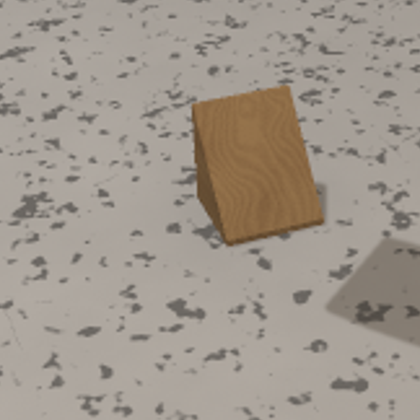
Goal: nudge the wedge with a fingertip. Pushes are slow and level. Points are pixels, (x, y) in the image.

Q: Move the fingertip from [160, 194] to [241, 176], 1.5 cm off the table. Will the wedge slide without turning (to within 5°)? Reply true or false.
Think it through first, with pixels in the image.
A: In the image, it goes mostly right.
The center of mass is at [253, 171].
The push's line passes through the center of mass.
Pushing right, through the center of mass, slides it with almost no turn.
Answer: true
